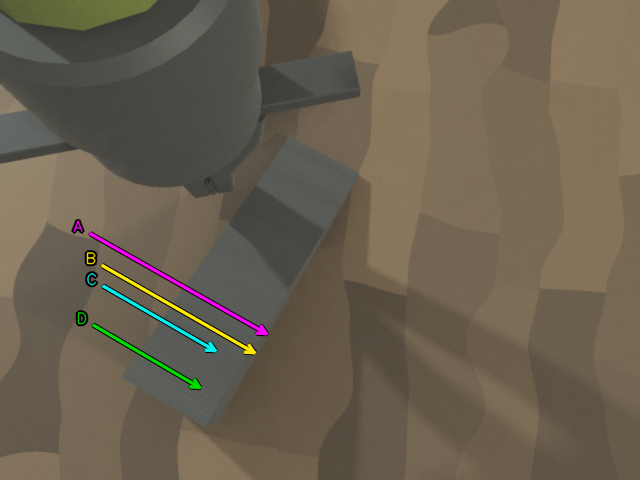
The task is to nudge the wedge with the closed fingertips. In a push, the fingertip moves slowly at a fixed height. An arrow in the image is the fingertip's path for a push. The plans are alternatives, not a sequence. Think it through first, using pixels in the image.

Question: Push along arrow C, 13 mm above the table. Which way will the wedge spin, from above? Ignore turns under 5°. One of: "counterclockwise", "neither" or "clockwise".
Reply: Center of mass: [232, 303]
Path: [103, 286] to [215, 350]
Looking along the push, its line passes 19 mm right of the center of mass.
Pushing on the right turns it counterclockwise.
Answer: counterclockwise

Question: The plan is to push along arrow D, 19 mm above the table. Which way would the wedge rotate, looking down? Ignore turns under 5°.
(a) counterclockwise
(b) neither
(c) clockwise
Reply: Center of mass: [232, 303]
Path: [93, 325] to [199, 387]
Looking along the push, its line passes 34 mm right of the center of mass.
Pushing on the right turns it counterclockwise.
Answer: a
